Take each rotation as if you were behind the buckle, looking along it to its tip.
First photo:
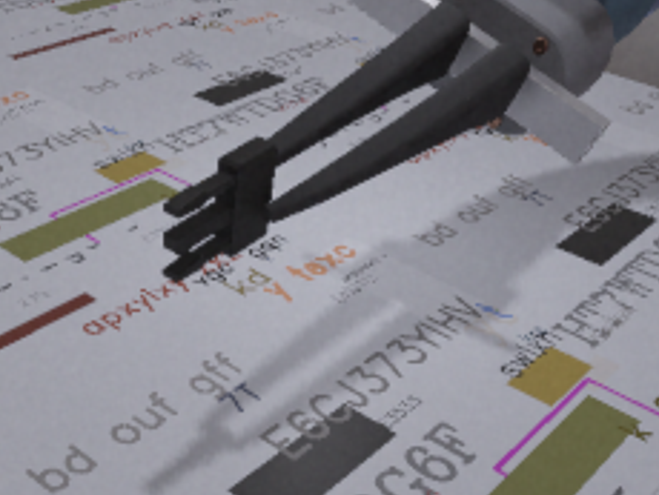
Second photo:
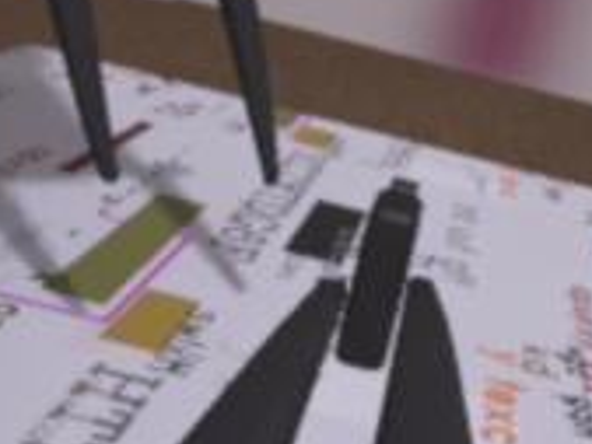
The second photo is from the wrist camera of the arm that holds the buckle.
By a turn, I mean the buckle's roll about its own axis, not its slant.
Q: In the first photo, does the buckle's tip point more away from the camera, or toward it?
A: toward
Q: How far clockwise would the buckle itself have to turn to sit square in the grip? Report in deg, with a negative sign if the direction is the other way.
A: -15.1
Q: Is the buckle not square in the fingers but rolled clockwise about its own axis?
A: yes
